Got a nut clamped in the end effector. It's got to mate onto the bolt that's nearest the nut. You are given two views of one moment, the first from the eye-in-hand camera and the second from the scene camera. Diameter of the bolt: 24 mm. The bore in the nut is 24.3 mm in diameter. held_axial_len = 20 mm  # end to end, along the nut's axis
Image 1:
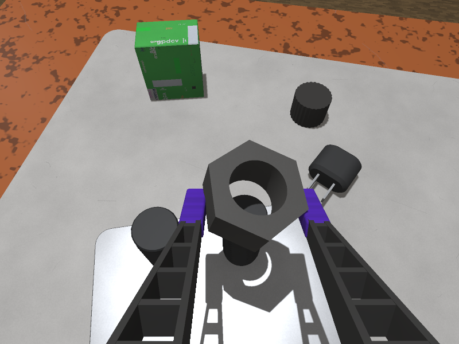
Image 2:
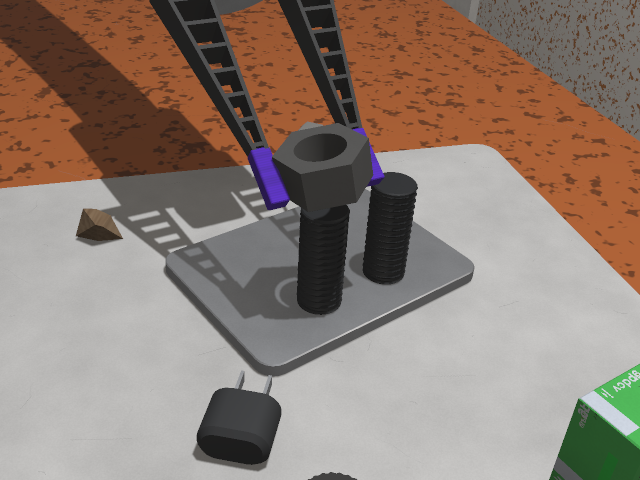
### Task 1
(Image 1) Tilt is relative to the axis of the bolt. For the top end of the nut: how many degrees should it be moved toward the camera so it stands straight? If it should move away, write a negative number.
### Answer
-1.9°
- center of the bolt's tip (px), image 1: [244, 215]
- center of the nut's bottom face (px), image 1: [246, 204]
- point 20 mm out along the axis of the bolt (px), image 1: [246, 197]
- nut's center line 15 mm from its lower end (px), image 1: [255, 191]
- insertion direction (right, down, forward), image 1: [0.00, 0.49, 0.87]
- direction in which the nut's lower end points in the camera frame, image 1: [-0.19, 0.43, 0.88]
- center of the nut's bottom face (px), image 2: [326, 185]
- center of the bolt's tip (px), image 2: [325, 208]
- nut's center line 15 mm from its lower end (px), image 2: [322, 157]
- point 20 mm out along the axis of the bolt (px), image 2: [327, 171]
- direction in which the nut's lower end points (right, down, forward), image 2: [0.15, 0.79, 0.60]
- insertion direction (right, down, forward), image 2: [-0.05, 0.82, 0.57]
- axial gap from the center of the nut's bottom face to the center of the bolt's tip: 12.9 mm
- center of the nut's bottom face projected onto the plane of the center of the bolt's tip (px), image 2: [325, 208]
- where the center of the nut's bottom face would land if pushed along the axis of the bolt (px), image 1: [245, 215]
